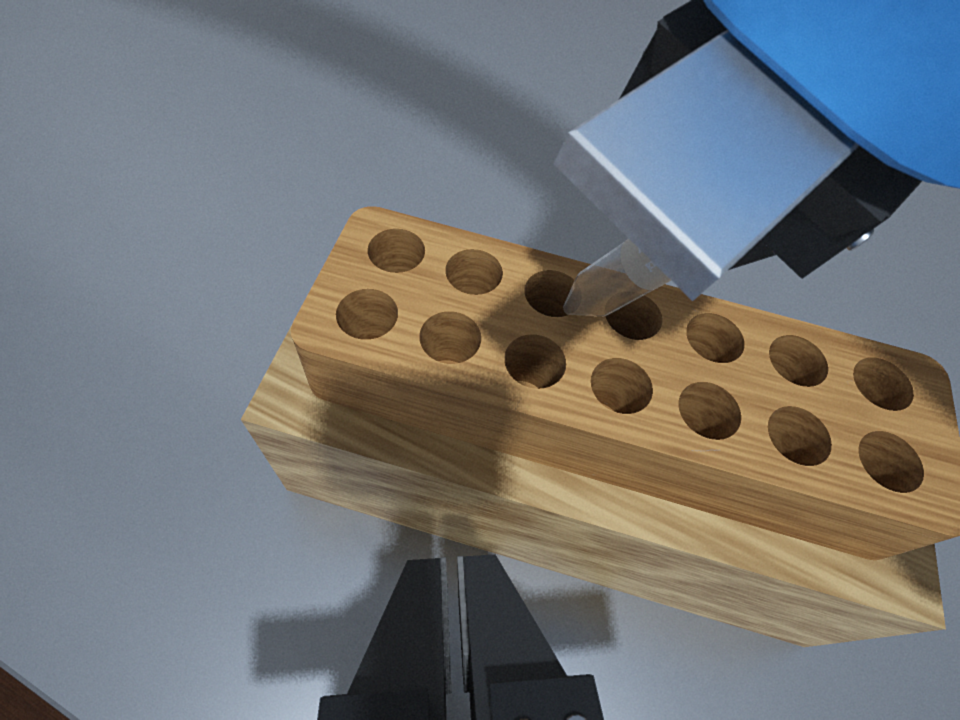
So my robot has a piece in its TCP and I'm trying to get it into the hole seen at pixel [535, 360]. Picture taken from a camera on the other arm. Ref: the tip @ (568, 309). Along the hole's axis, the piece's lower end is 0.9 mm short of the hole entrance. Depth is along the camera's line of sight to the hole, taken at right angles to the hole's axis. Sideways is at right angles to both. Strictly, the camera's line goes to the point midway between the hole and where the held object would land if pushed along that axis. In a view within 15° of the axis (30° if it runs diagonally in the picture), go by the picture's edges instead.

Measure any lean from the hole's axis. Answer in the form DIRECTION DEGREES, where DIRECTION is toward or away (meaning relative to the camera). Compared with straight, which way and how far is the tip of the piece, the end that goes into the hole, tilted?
away 2

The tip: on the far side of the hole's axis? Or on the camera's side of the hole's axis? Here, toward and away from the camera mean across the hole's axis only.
far side

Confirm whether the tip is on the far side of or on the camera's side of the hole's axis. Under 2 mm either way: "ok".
far side

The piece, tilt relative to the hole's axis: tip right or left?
left

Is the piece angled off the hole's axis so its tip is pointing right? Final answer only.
no

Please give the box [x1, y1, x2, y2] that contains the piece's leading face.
[563, 303, 573, 314]

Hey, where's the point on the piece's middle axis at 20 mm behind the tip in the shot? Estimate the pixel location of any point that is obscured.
(610, 283)

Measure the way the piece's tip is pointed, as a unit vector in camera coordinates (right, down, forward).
[-0.46, 0.29, 0.84]

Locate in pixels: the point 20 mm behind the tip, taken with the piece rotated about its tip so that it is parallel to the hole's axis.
(584, 267)

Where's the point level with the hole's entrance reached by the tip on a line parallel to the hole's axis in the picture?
(567, 310)

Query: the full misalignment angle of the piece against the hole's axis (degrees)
25
